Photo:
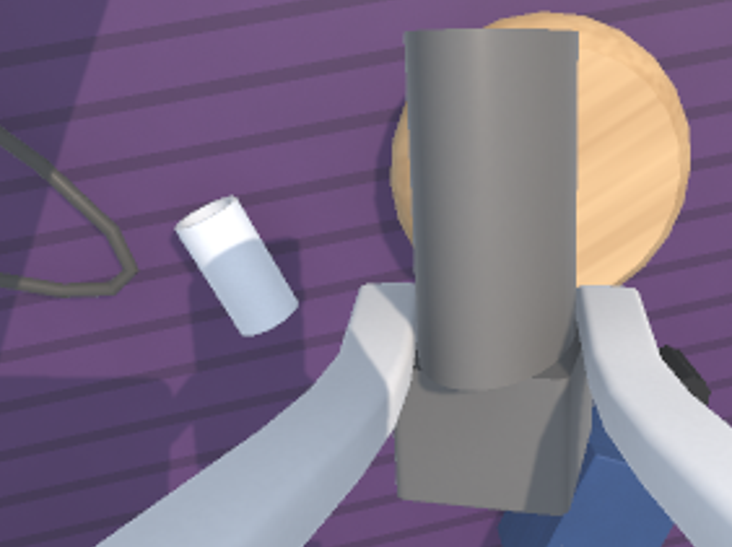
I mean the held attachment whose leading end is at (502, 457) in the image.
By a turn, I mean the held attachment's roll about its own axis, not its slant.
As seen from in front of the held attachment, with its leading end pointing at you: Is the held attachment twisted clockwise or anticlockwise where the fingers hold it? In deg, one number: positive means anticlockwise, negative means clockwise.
13
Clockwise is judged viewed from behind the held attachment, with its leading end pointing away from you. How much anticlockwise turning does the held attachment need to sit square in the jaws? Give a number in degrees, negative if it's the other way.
13
